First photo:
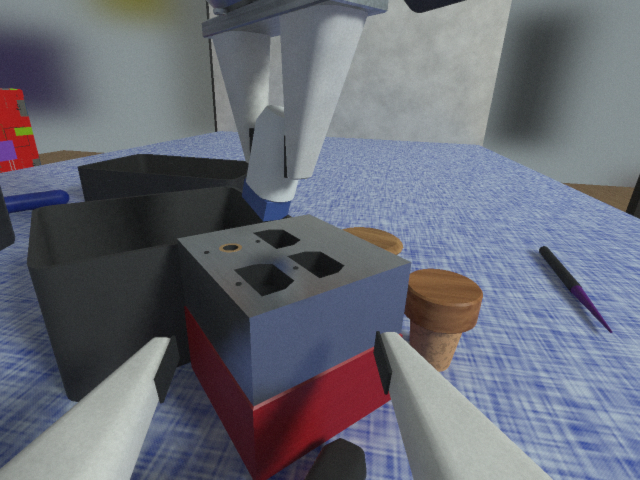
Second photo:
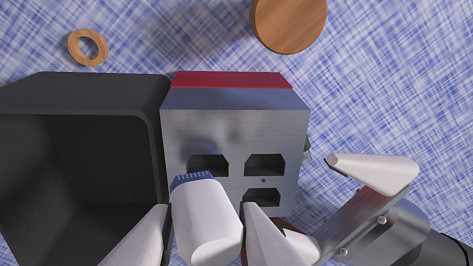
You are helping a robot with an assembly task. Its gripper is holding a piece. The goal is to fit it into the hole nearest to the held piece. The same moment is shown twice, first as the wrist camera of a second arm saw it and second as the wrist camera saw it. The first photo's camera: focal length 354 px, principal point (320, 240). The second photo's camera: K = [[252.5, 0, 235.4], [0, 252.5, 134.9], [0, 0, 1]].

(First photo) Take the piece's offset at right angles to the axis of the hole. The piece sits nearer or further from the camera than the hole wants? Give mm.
Further, 5 mm.
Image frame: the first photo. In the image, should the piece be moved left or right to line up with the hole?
Right
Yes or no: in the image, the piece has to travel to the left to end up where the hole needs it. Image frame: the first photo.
No
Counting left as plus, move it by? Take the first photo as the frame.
-5 mm
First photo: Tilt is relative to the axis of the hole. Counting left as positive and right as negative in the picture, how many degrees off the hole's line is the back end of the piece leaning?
-11°
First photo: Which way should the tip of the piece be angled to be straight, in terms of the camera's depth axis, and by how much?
Toward the camera, 11°
